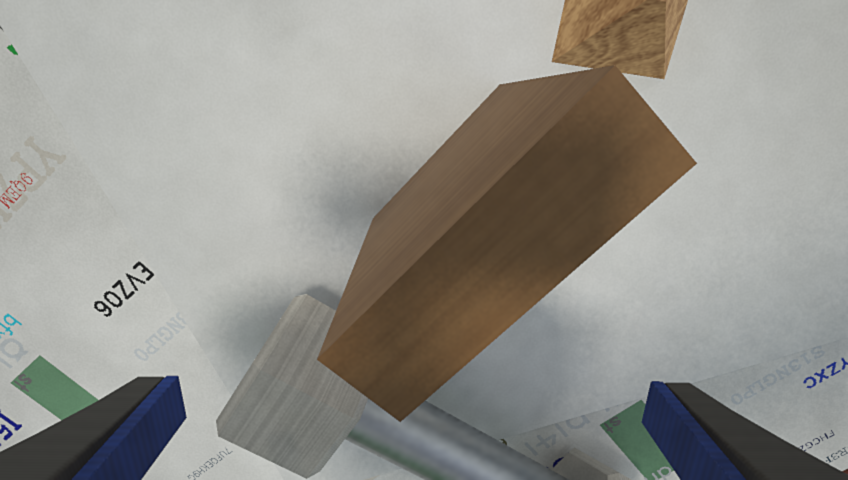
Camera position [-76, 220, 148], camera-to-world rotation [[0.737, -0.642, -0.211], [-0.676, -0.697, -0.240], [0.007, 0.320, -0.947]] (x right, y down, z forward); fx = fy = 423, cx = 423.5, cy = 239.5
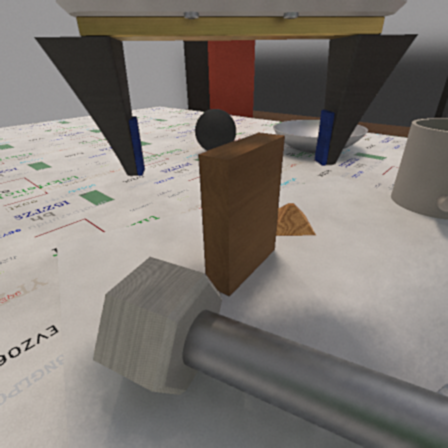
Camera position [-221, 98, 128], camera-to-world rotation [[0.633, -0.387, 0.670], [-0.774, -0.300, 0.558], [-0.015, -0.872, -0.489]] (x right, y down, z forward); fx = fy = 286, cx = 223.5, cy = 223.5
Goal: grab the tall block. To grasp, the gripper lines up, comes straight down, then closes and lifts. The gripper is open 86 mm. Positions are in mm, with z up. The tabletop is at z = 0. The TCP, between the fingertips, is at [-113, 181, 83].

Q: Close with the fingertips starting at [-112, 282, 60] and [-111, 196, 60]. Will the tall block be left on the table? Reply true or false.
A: true
